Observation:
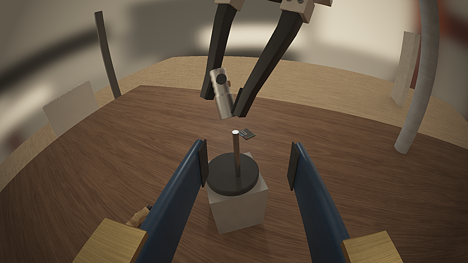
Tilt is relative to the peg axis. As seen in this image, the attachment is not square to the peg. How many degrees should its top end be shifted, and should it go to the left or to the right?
9.7 degrees, to the right
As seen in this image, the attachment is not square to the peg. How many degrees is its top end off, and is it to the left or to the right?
9.7 degrees, to the left
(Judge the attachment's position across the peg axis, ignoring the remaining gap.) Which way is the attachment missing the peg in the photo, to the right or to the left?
It's missing it to the left.
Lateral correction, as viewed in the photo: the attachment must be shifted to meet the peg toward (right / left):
Right
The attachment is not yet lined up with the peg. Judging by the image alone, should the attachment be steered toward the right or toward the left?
Toward the right
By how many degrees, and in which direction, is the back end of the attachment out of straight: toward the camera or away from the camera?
26.3°, away from the camera
